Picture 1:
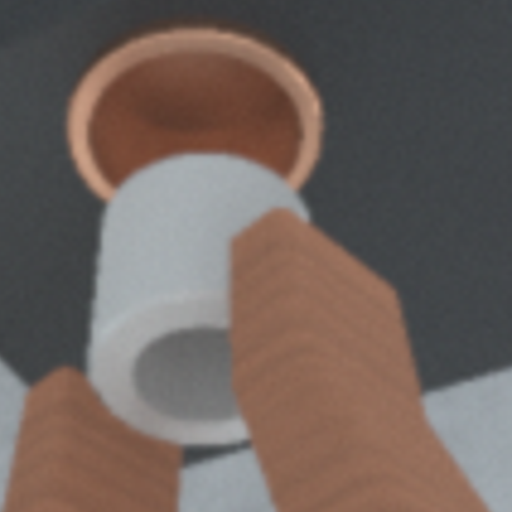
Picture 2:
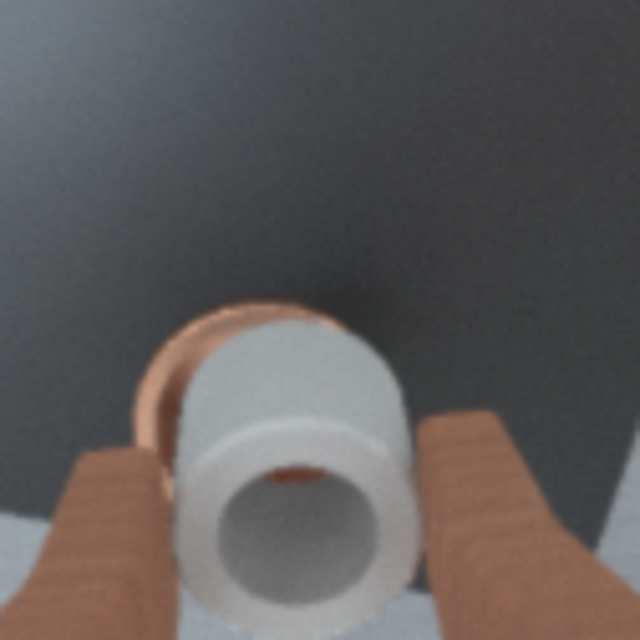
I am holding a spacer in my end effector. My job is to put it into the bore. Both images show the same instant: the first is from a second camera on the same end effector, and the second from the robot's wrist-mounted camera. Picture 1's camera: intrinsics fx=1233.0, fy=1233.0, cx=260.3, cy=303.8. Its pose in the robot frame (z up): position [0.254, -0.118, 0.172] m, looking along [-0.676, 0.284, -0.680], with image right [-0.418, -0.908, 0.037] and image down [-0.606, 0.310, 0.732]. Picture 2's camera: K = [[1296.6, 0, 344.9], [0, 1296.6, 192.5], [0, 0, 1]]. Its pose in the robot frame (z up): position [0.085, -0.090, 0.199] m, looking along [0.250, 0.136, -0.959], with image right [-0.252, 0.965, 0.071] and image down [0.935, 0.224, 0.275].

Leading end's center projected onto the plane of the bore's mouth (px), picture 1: (205, 178)
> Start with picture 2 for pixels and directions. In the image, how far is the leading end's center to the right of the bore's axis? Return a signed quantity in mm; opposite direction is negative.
3.7
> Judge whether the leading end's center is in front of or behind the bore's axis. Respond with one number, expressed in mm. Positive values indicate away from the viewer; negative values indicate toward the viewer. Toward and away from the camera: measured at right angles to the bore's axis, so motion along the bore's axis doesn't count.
-6.0
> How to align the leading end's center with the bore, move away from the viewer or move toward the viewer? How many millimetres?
6.0 mm away
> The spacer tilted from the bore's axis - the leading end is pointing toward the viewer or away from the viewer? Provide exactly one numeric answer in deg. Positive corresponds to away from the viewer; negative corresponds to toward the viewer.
-2
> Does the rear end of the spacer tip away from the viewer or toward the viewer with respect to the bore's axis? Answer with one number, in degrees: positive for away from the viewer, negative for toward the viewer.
2
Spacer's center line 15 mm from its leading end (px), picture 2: (295, 487)
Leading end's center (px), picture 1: (206, 235)
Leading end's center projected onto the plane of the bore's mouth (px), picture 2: (290, 383)
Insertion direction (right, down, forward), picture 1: [-0.04, -0.73, 0.68]
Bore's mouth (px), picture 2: (264, 427)
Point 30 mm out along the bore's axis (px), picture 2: (267, 549)
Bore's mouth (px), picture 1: (195, 139)
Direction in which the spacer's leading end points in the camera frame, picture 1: [-0.02, -0.71, 0.71]
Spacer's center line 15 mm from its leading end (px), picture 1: (205, 316)
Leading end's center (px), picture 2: (292, 422)
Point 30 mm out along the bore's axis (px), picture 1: (196, 303)
